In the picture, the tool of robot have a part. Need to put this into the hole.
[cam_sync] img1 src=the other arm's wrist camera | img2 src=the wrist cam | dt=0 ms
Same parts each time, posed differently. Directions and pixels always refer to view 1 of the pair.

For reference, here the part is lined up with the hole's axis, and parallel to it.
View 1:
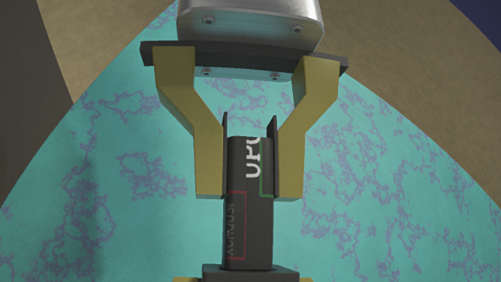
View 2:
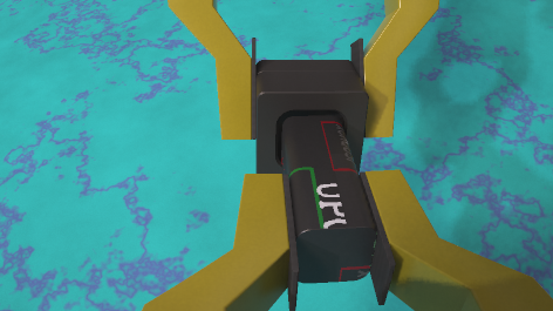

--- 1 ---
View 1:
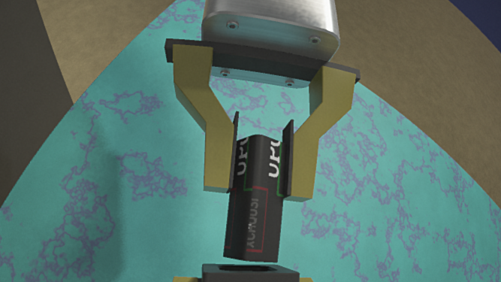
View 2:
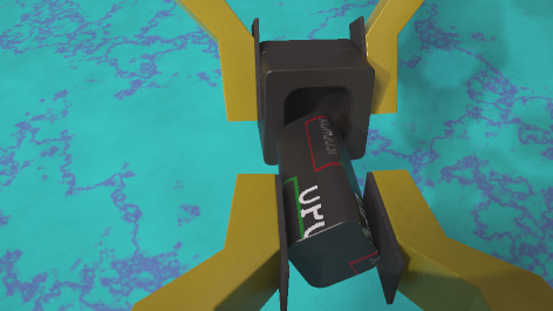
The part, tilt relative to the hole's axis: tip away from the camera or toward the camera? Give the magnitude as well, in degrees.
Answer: 1° toward

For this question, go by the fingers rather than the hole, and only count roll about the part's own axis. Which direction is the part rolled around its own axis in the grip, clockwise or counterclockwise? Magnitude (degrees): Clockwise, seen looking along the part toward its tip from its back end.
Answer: 29° counterclockwise

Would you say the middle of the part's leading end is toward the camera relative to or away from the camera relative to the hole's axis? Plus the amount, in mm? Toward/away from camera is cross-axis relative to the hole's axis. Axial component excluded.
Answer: 6.3 mm away

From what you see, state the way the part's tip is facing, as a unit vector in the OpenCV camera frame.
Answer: [-0.11, 0.99, -0.11]

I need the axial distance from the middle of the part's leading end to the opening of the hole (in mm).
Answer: 2.7

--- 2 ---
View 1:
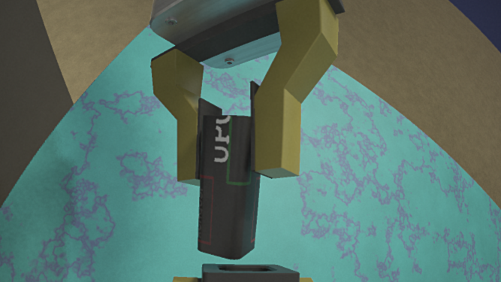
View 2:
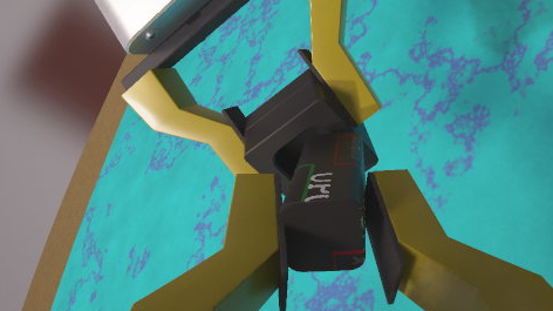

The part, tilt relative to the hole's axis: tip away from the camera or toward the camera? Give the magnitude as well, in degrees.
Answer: 19° away

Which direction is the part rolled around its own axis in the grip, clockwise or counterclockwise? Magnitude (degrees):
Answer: 8° counterclockwise

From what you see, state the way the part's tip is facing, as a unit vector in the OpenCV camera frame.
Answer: [-0.04, 0.97, 0.22]

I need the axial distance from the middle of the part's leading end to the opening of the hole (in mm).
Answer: 7.1

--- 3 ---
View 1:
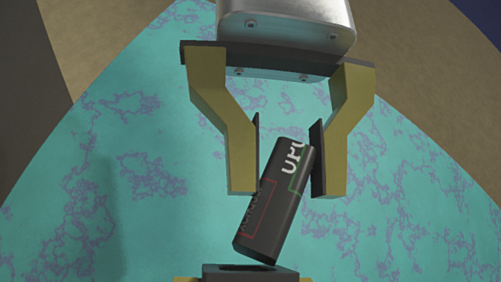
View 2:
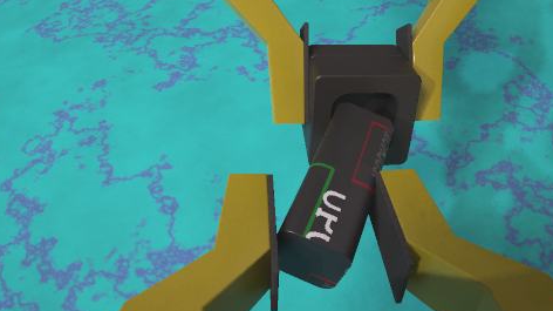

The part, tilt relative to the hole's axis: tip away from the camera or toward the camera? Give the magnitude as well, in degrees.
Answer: 14° toward

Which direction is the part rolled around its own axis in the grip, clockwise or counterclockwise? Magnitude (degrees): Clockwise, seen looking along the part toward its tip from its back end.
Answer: 12° clockwise

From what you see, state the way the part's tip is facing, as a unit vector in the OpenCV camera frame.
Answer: [-0.43, 0.87, -0.26]

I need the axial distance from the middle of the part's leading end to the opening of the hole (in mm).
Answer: 4.7

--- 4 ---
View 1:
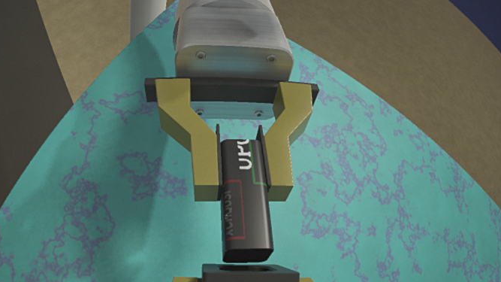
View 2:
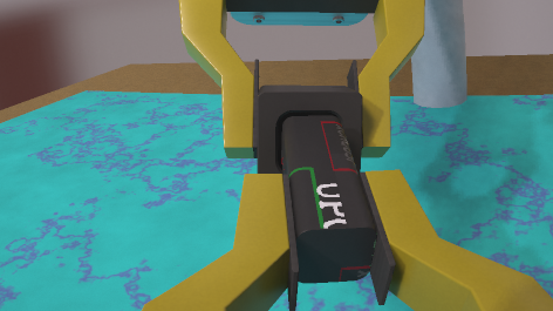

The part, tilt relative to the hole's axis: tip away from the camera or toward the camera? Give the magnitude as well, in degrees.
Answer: 21° toward

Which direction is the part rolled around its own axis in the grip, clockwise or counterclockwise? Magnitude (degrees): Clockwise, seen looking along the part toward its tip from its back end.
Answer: 0°

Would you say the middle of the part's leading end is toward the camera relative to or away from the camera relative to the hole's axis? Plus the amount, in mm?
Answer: 1.8 mm toward

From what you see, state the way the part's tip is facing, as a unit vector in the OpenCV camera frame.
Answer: [0.02, 0.89, -0.46]

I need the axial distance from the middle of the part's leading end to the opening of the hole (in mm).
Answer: 4.4

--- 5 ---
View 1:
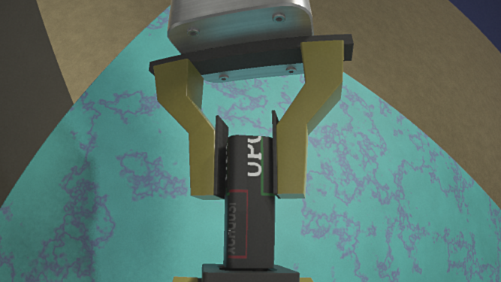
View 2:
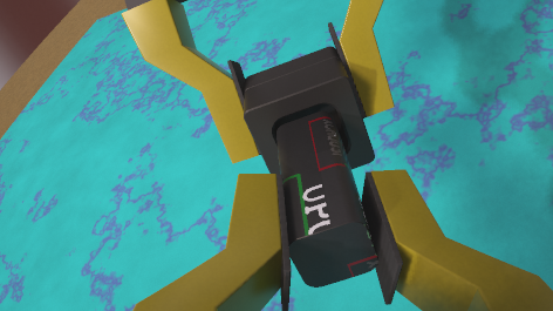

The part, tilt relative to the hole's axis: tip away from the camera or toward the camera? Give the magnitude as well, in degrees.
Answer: 0°

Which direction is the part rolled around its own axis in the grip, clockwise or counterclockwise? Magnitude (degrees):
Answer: 22° counterclockwise

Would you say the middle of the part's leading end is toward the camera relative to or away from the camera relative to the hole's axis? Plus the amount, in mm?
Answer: 0.3 mm away

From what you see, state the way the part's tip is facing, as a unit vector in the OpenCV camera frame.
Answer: [-0.03, 0.99, -0.11]

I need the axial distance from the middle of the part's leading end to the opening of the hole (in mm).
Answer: 0.6
